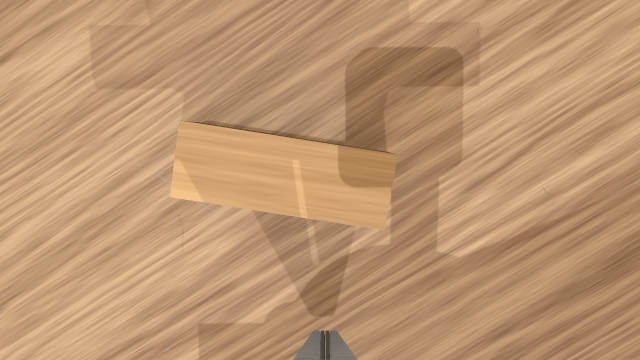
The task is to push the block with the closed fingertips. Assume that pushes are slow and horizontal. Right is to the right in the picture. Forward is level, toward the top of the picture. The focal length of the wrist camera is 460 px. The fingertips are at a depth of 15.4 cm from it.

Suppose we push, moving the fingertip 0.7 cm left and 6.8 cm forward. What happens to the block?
It slides, and turns counterclockwise by about 35° (seen from above).

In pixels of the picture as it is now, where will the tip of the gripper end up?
[304, 133]

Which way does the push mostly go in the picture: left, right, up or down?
up
